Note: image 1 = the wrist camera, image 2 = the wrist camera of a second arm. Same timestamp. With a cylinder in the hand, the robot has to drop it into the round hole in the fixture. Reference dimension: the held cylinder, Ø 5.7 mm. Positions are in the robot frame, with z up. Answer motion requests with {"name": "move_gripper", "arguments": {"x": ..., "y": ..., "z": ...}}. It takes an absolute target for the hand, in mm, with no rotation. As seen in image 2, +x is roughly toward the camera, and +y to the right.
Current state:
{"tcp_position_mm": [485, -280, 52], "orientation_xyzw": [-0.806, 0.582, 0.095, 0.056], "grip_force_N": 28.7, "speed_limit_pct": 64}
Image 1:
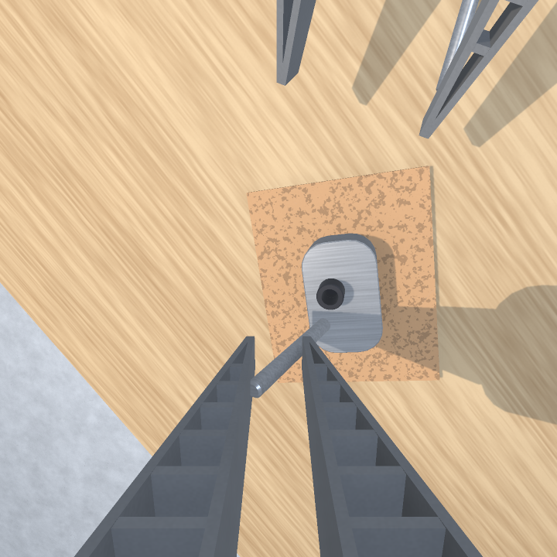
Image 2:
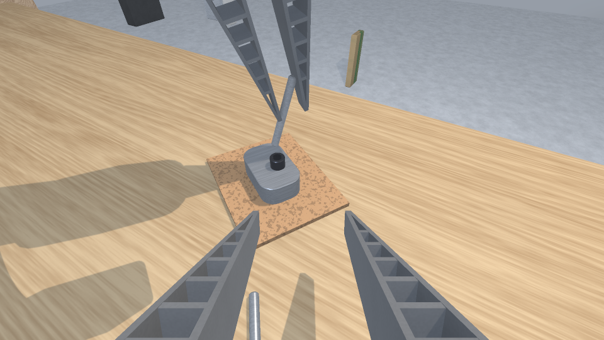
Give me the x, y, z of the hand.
[485, -280, 52]
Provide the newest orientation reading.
[-0.806, 0.582, 0.095, 0.056]
